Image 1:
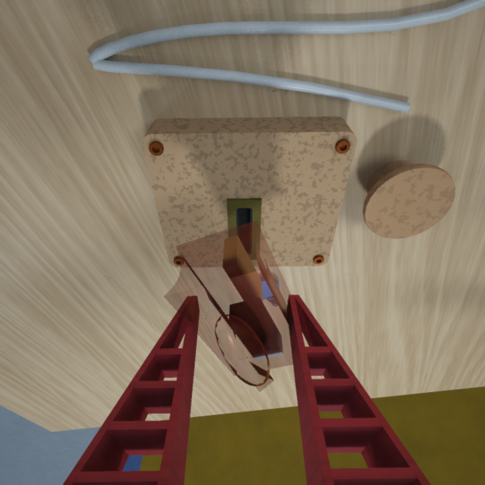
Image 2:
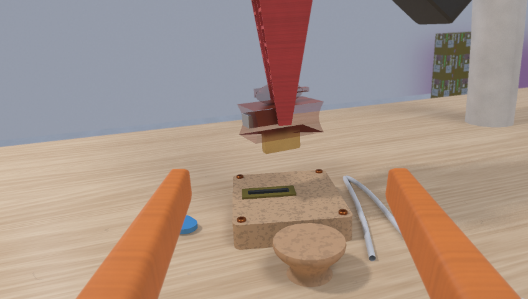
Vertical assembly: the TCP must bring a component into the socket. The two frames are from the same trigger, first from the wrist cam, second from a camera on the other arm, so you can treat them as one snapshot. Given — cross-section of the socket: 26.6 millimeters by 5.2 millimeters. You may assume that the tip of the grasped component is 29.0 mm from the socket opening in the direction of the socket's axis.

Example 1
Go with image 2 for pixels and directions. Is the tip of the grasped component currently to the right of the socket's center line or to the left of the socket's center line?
right

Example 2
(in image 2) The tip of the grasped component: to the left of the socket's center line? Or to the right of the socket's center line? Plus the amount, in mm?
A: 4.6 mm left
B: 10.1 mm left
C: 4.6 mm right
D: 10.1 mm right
D

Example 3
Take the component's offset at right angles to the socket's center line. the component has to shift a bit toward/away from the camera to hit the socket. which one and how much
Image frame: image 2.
toward, 1.2 mm

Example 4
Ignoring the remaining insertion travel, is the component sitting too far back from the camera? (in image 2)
Yes.

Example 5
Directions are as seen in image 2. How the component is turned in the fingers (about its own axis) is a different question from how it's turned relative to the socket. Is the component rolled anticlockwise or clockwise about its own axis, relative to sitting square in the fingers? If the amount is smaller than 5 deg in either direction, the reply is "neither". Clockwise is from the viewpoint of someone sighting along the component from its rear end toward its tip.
anticlockwise

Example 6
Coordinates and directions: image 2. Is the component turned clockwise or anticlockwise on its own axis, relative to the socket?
anticlockwise

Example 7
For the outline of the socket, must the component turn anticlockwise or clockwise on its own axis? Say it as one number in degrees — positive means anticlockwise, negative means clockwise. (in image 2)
-21

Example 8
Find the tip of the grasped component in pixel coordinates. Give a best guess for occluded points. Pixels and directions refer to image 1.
[244, 260]

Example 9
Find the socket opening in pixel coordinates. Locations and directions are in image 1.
[244, 232]

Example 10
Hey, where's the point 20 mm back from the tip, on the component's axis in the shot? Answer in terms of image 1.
[244, 301]

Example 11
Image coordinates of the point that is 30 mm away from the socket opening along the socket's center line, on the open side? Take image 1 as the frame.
[245, 279]

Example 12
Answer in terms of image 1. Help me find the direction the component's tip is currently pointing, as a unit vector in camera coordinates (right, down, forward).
[0.00, -0.66, 0.75]

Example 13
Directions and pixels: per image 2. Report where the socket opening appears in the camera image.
[268, 191]

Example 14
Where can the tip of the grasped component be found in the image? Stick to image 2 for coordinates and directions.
[281, 150]

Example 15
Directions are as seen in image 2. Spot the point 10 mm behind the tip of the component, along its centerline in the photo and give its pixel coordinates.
[281, 135]

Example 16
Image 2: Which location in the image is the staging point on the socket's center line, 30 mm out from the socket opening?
[266, 149]

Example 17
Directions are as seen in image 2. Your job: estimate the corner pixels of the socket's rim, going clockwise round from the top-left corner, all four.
[249, 191], [287, 188], [288, 191], [249, 194]

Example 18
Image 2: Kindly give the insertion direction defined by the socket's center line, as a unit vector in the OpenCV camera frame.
[0.05, 0.96, 0.29]

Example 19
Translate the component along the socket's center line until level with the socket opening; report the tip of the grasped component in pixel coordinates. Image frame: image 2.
[282, 189]

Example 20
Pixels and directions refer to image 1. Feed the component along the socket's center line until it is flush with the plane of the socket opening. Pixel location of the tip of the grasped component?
[243, 215]
